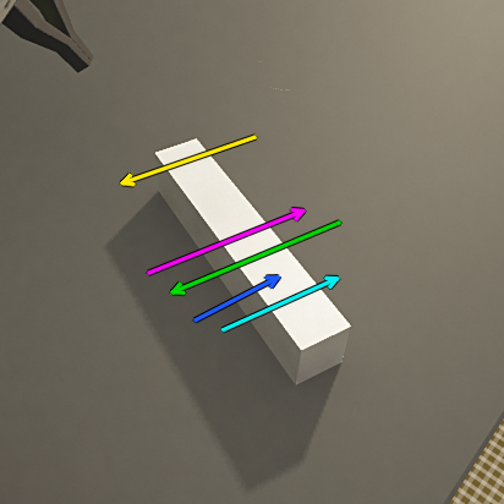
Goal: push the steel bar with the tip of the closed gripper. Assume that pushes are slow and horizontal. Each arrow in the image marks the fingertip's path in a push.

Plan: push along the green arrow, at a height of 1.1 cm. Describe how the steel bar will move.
It slides, and turns clockwise by about 35° (seen from above).
